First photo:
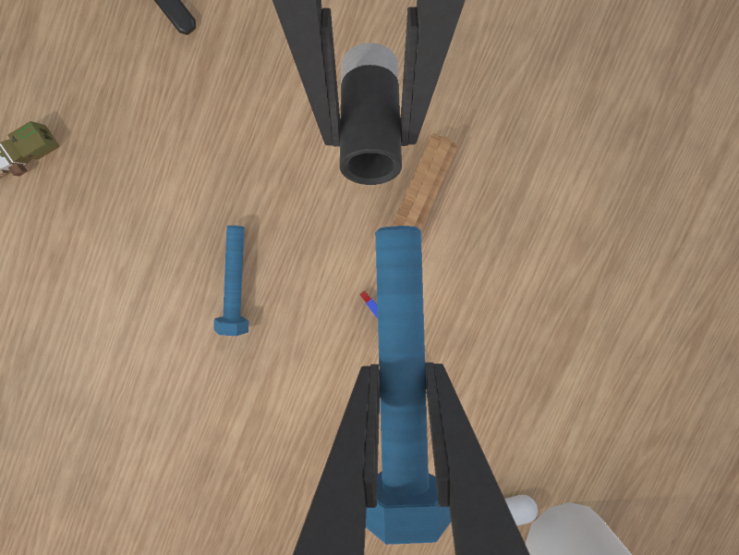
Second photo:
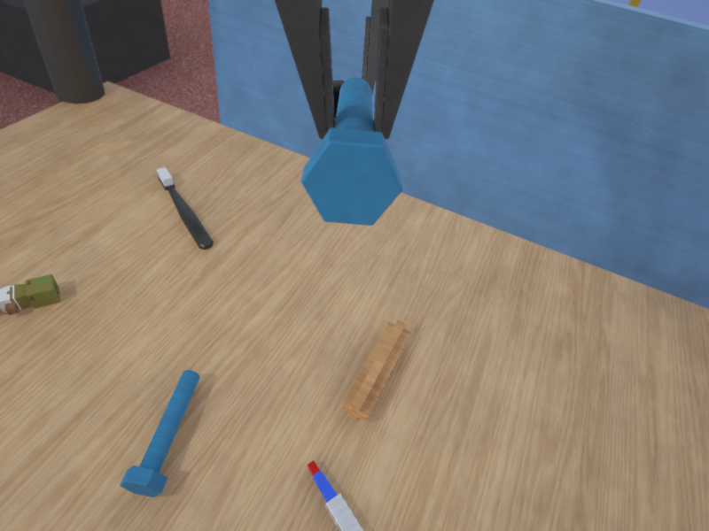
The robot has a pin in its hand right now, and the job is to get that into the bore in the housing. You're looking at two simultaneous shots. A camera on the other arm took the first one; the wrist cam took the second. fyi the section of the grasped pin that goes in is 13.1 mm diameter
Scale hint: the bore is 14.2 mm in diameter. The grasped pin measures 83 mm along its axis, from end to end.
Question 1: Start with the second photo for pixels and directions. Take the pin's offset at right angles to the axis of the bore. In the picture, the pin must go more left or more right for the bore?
More left
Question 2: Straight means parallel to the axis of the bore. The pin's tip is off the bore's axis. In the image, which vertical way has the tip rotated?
Up
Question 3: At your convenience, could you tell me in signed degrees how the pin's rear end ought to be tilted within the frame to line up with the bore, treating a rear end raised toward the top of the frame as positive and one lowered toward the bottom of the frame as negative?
+20°
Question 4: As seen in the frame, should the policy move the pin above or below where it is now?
Below
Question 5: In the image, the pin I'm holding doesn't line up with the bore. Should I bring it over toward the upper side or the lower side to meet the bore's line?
lower
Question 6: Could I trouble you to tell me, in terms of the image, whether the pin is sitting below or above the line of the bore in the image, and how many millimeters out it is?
Above, 2 mm
